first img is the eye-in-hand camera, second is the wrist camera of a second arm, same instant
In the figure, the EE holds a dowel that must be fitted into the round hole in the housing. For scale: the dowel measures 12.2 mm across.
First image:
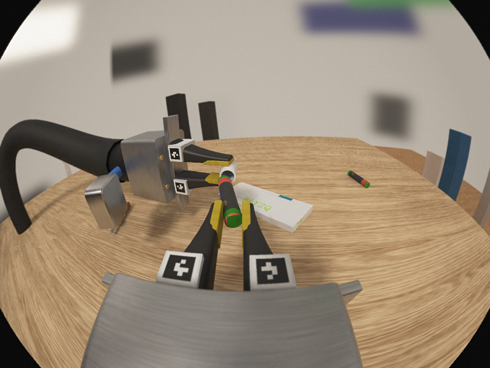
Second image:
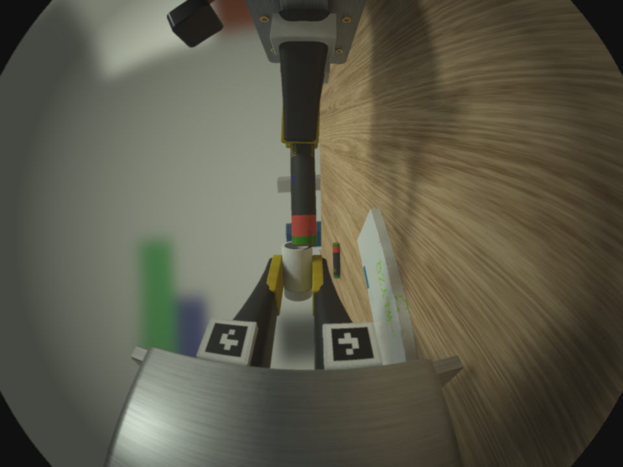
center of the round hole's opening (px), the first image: (227, 176)
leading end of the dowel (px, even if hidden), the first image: (224, 181)
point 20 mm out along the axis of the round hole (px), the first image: (225, 186)
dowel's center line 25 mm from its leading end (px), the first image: (227, 193)
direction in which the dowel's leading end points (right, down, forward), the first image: [-0.20, -0.43, 0.88]
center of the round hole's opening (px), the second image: (297, 245)
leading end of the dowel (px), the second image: (304, 244)
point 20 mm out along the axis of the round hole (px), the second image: (296, 205)
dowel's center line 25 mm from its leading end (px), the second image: (303, 194)
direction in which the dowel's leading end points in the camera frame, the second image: [0.02, 1.00, 0.06]
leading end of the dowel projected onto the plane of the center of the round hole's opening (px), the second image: (304, 247)
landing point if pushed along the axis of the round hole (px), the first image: (224, 180)
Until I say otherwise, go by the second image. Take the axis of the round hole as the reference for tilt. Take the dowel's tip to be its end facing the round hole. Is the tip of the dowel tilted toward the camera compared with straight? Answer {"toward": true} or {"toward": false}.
{"toward": true}
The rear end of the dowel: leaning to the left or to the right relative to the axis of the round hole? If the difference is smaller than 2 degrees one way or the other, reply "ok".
ok
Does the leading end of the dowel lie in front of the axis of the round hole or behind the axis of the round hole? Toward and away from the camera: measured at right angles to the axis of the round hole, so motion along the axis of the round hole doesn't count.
in front
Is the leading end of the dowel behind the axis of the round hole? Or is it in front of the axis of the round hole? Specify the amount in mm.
3 mm in front
